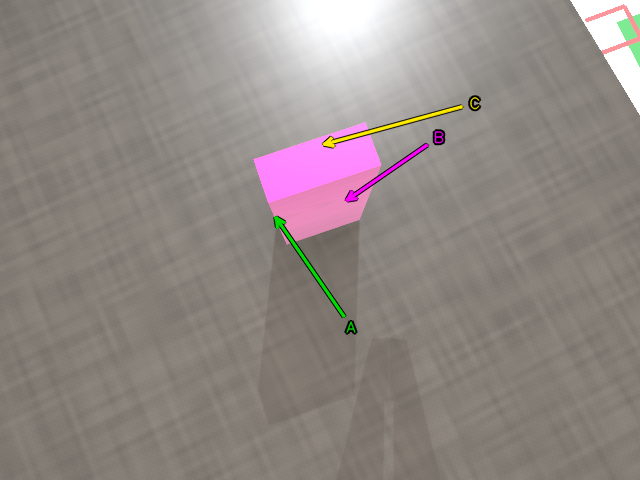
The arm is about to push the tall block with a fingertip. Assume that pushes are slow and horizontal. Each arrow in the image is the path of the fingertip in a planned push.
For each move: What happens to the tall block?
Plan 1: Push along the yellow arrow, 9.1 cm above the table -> It starts to tip over.
